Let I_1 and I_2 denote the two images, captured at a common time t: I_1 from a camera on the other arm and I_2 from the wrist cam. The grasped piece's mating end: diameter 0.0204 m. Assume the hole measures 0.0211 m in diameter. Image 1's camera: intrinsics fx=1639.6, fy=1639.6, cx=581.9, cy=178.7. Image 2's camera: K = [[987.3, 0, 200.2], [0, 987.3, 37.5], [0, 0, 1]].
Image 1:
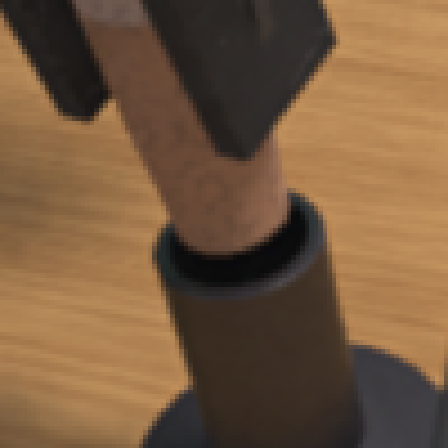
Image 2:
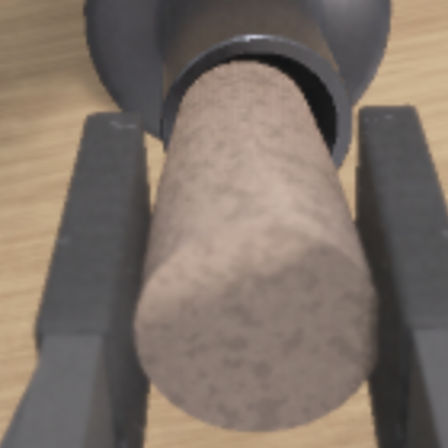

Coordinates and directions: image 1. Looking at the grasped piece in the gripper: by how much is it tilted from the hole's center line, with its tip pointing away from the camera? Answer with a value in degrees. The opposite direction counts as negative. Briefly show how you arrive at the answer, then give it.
If it were straight, the grasped piece would be seen about 51° from end-on
It's seen about 50° from end-on
Its back end leans 51 - 50 = 1° nearer to the camera, so its tip points further from the camera
Final answer: +1

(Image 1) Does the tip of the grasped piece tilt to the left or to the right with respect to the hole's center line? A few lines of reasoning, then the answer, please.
Tip at (232, 213)
10 mm back along its center line: (215, 163)
If it were straight, that would be at (219, 161)
The difference has a component of 3.6 px to the left
At about 7.09 px/mm, that's 3.6 / 7.09 = 0.5 mm
Its back end leans asin(0.5 / 10) = 3° that way, so its tip points to the right
Final answer: Right

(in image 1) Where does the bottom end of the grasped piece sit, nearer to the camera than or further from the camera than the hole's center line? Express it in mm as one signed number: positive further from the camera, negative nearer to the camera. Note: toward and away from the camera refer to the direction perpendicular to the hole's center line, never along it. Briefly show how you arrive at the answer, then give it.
Image 1: tip at (232, 213), hole at (238, 238)
Image 2: tip at (243, 122), hole at (257, 128)
Let g be the gap along the axis, d the offset away from image 1's camera, and s the offset to the right in image 1
s ≈ 0.0 mm
In image 1 it looks 3.8 mm out along the axis: 0.76 g + 0.65 d = 3.8
In image 2 it looks -1.0 mm out along the axis: 0.4 g - 0.74 d - 0.54 s = -1.0
Solving: g = 2.6 mm, d = 2.8 mm
Final answer: +2.8
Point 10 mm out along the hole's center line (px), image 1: (225, 186)
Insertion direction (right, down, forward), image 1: [0.05, 0.76, 0.64]
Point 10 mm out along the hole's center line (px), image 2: (263, 160)
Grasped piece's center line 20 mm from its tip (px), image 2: (249, 201)
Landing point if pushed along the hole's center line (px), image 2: (242, 115)
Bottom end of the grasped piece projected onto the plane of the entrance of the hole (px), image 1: (235, 226)

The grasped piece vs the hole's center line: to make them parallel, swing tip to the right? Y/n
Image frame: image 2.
No
